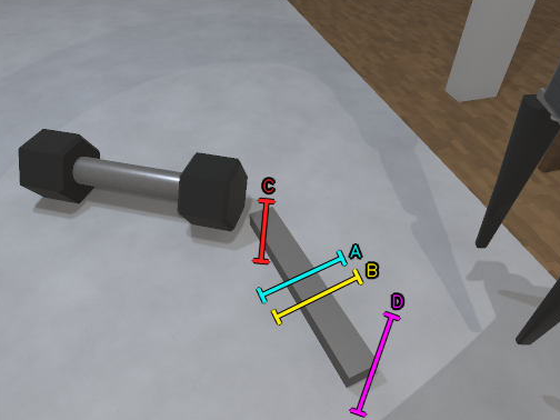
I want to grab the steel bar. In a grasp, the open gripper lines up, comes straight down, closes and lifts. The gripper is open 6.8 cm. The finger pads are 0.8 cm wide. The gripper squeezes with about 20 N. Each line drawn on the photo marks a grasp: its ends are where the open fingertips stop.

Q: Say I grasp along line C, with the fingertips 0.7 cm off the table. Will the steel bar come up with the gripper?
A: No
